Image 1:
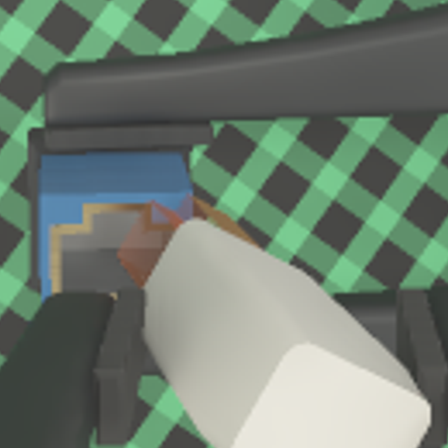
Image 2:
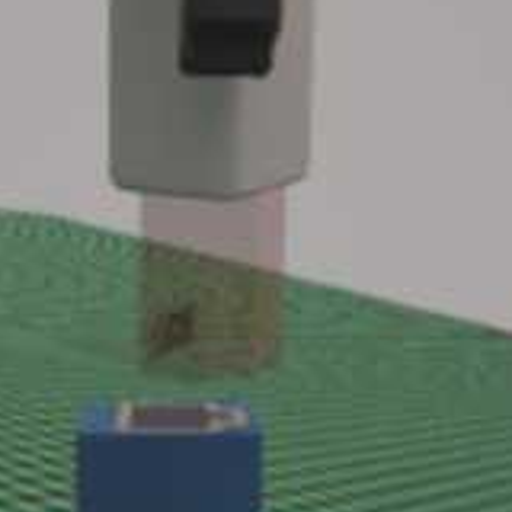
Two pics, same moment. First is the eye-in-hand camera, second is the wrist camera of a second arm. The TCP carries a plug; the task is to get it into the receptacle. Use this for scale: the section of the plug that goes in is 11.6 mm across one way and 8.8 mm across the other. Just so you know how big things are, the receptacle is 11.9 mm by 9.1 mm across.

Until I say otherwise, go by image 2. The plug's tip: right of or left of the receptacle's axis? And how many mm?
3.4 mm right

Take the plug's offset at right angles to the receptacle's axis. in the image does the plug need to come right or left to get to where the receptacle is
left

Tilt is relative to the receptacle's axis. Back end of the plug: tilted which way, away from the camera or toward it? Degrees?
Toward the camera, 9.8°

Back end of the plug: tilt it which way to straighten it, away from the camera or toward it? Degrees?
Away from the camera, 9.8°

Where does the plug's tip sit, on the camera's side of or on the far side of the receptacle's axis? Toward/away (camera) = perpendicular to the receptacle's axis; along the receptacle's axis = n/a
camera's side

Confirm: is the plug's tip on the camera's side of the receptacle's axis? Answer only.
yes

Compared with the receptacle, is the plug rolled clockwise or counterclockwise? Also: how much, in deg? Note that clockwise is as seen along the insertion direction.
30.6° clockwise
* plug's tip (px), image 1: (179, 249)
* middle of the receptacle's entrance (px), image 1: (116, 263)
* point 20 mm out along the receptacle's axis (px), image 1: (126, 336)
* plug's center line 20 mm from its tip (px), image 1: (237, 319)
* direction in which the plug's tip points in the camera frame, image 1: [-0.30, -0.19, 0.93]
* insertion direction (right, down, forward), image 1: [-0.13, -0.20, 0.97]
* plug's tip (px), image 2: (208, 361)
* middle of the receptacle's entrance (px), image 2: (169, 416)
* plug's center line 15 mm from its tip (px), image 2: (211, 183)
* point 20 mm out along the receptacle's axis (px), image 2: (169, 189)
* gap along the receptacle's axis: 5.7 mm
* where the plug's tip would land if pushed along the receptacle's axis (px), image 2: (208, 429)
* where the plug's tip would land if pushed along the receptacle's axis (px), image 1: (175, 232)
